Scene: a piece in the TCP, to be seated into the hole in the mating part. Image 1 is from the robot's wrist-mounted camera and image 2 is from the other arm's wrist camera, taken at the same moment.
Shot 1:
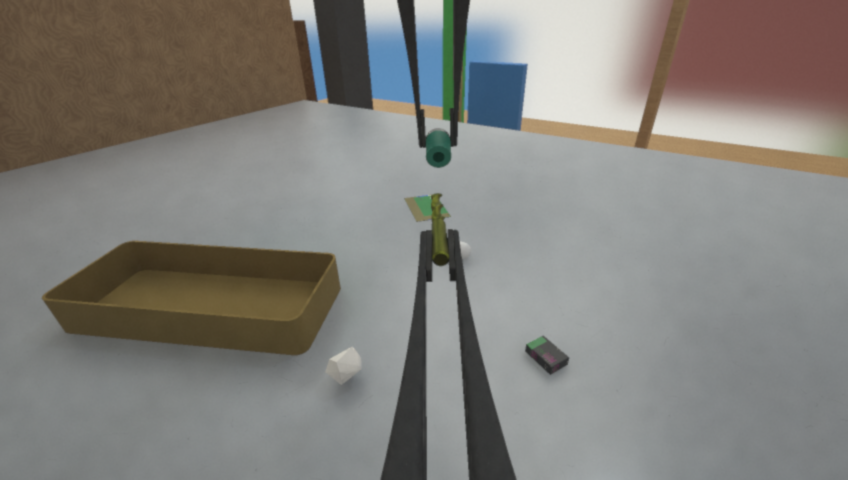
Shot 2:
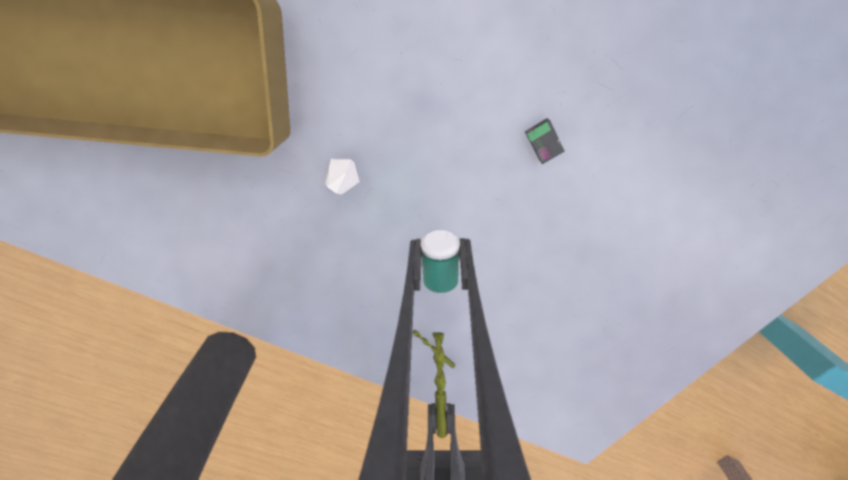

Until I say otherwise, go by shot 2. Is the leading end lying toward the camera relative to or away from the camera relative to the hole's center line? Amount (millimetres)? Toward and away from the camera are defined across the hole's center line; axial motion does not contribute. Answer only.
toward, 0.2 mm

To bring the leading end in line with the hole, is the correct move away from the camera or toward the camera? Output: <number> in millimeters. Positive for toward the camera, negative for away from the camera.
-0.2

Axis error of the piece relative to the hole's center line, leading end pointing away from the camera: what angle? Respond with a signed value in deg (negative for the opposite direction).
18

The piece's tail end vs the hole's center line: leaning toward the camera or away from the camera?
toward
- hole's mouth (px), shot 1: [438, 157]
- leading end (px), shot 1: [436, 195]
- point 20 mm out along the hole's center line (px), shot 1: [439, 175]
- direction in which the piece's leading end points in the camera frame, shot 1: [-0.01, -0.44, 0.90]
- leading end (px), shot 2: [438, 333]
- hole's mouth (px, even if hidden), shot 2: [440, 280]
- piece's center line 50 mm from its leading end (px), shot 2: [440, 405]
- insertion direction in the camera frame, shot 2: [-0.03, -0.75, -0.66]
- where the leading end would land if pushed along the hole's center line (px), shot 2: [436, 280]
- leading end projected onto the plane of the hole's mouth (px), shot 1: [435, 156]

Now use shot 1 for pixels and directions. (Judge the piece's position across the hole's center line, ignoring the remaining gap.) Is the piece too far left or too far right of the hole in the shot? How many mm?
Left, 1.9 mm

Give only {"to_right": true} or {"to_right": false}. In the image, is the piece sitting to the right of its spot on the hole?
{"to_right": false}
